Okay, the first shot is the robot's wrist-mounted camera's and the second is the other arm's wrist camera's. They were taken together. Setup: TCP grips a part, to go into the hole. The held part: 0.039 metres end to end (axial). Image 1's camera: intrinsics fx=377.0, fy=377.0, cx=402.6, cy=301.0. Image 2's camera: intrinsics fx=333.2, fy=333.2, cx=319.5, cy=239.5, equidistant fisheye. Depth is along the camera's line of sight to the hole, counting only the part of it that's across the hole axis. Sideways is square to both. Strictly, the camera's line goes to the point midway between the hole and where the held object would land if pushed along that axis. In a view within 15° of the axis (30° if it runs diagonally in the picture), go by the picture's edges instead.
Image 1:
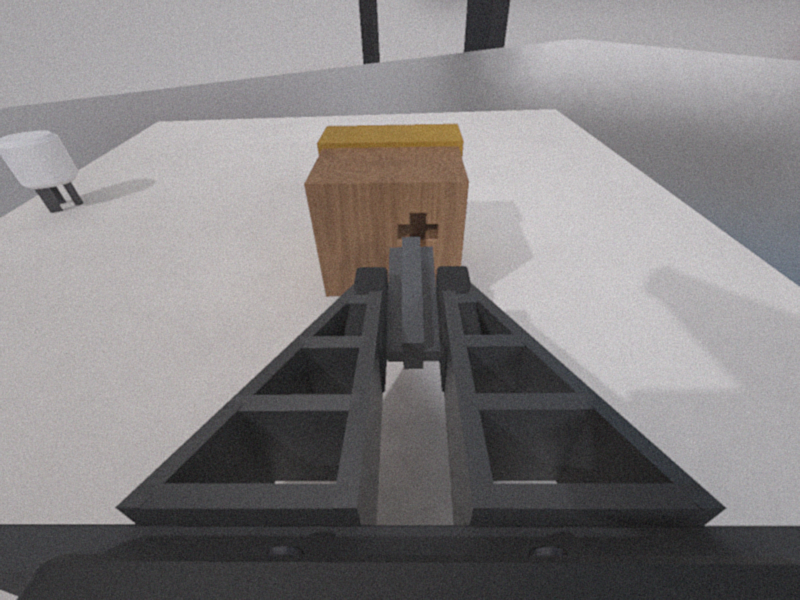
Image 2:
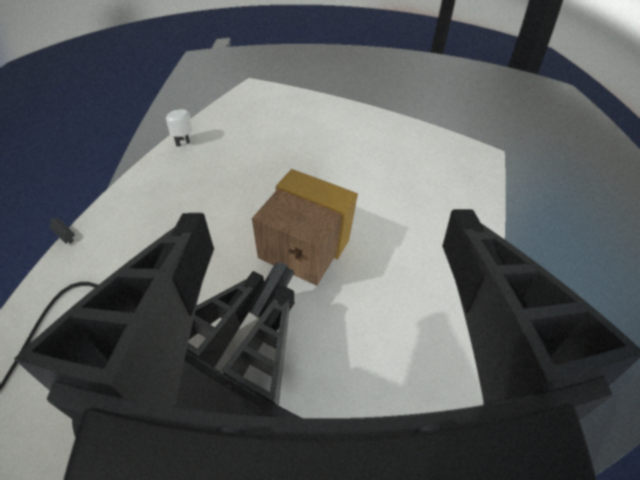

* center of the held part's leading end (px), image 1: x=411, y=253
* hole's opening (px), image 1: x=417, y=232
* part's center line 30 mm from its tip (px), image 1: x=412, y=329
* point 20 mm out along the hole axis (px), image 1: x=419, y=264
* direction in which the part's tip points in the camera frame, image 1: [0.00, -0.79, 0.61]
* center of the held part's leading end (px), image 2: x=285, y=267
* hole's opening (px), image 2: x=298, y=255
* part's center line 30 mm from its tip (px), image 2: x=263, y=305
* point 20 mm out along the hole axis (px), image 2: x=283, y=276
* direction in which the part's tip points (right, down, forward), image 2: [0.45, -0.80, 0.41]
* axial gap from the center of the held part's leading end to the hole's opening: 13.7 mm
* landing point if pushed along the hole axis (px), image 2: x=295, y=253
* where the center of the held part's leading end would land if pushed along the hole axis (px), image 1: x=411, y=232
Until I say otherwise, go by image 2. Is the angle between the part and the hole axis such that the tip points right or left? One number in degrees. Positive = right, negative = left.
-4
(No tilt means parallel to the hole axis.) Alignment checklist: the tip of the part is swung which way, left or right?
left
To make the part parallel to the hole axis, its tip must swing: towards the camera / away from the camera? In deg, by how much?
away, 11°
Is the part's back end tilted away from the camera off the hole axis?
yes
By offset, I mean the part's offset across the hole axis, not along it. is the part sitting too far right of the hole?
no
